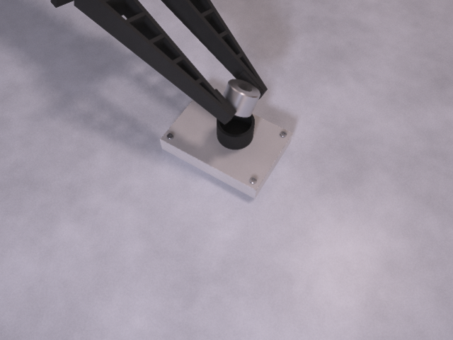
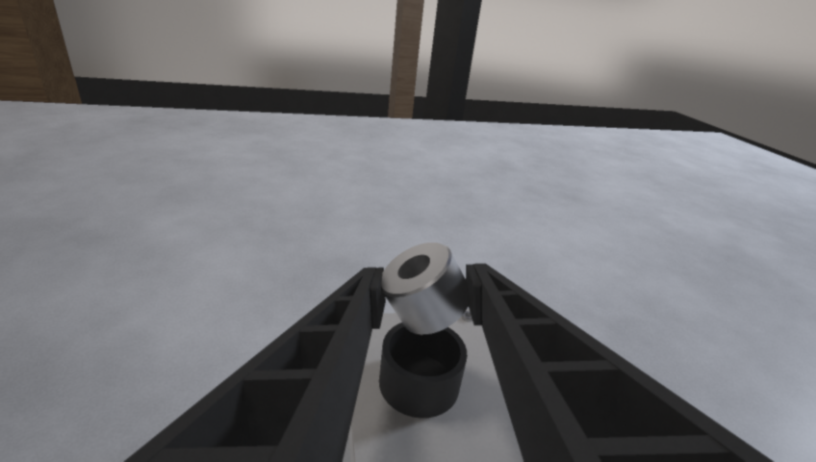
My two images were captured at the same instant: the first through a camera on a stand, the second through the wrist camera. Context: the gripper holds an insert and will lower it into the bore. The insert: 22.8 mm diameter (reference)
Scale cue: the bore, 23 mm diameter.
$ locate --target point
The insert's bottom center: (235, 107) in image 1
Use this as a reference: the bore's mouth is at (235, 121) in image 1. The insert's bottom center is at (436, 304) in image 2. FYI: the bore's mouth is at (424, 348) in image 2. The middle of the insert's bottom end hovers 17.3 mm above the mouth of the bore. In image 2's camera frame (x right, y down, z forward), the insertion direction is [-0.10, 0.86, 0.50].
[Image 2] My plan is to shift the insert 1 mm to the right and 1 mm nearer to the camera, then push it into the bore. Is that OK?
Not yet. That move goes the wrong way. Tilt the insert's top 31° to the right and 6° further from the camera, pivoting on its bottom. Move the insert 1 mm to the left and 1 mm nearer to the camera. Then slide it straight in.
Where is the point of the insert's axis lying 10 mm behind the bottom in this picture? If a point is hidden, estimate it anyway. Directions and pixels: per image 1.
(241, 94)
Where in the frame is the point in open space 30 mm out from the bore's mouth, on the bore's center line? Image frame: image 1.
(237, 93)
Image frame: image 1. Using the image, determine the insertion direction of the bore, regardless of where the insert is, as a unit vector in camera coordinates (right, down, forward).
[-0.01, 0.50, 0.87]
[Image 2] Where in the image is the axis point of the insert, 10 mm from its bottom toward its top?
(422, 280)
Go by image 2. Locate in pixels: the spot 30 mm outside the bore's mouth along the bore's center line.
(437, 271)
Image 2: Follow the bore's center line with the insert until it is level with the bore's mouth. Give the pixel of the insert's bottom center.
(429, 346)
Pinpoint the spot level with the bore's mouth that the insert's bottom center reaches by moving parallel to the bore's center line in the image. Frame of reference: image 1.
(235, 123)
